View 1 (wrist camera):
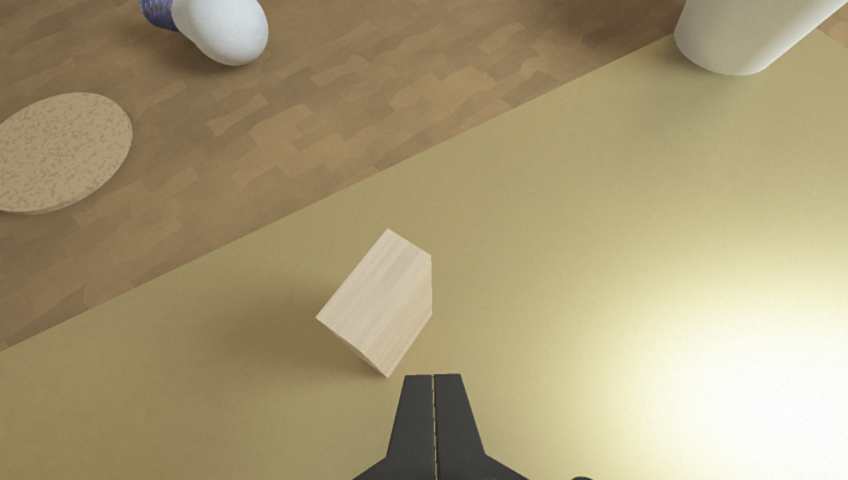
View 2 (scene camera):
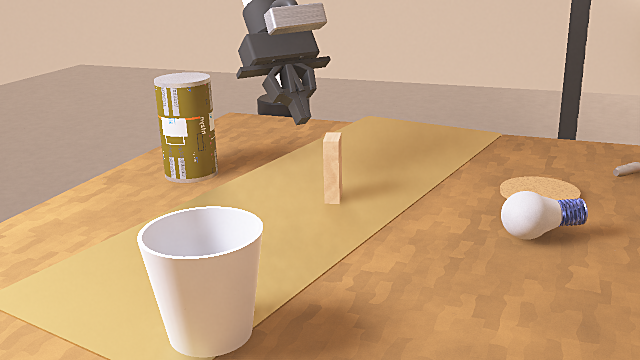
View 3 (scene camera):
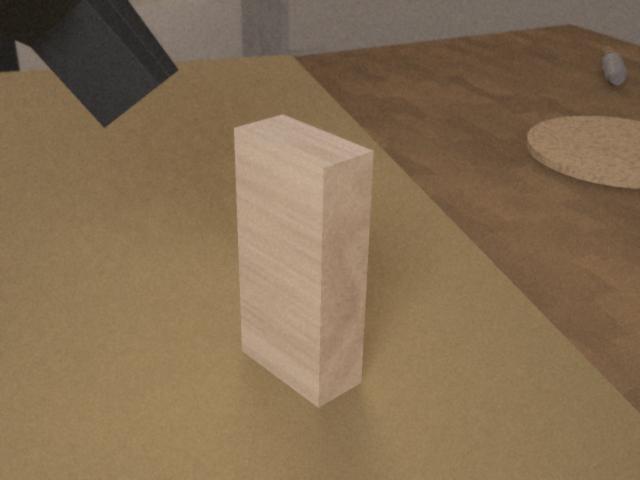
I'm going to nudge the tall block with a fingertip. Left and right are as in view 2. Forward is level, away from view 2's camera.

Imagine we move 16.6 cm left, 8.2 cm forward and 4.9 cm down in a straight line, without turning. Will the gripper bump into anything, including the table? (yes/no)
yes
